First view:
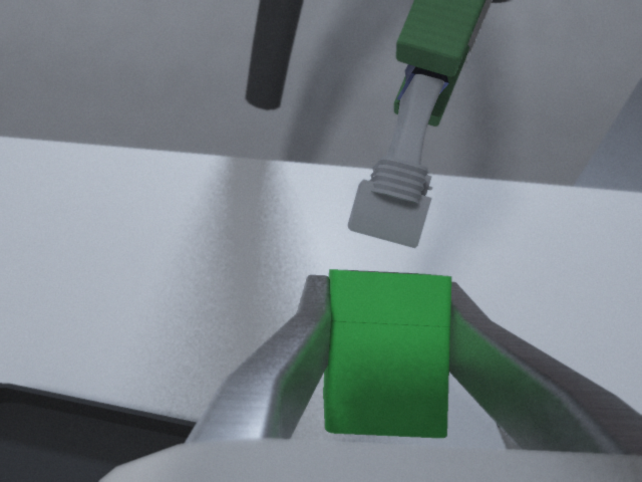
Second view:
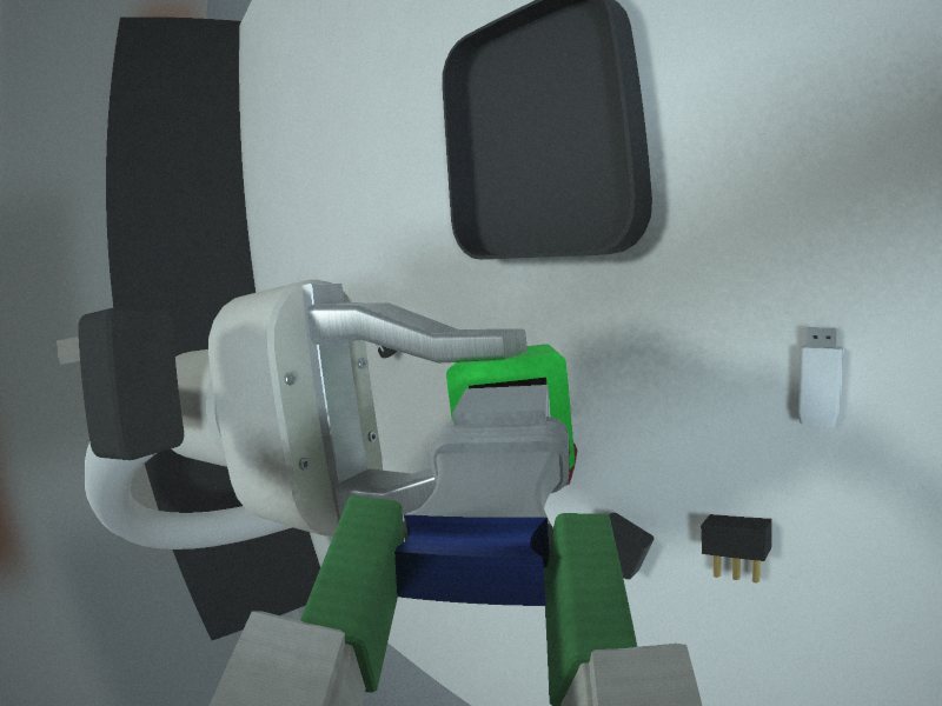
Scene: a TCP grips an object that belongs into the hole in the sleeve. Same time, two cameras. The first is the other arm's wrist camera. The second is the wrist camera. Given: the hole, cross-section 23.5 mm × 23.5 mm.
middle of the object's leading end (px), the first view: (378, 237)
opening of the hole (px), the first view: (383, 272)
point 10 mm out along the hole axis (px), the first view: (384, 243)
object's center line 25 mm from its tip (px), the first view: (399, 166)
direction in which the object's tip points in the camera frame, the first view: [-0.26, 0.96, 0.08]
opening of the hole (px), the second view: (511, 419)
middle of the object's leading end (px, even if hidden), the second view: (510, 422)
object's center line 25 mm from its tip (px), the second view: (497, 470)
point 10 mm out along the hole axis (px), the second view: (511, 427)
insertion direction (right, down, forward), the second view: [0.08, -0.04, 1.00]
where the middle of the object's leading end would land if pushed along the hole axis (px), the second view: (511, 413)
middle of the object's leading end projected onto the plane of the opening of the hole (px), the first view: (377, 271)

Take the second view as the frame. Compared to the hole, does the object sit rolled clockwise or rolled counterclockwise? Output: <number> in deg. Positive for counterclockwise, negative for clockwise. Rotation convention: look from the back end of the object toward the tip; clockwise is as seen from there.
-1

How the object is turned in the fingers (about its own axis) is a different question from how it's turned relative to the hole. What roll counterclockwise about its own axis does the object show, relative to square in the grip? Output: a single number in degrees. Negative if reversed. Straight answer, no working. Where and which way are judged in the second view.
+11

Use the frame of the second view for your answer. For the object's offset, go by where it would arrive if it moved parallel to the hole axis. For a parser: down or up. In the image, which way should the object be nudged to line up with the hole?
down

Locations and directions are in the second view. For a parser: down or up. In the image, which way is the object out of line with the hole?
up

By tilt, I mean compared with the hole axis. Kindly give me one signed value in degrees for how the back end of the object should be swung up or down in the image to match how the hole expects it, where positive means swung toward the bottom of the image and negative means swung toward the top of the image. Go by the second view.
-13°

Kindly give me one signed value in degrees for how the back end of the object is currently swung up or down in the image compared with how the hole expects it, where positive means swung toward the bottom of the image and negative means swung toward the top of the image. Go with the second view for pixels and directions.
+13°
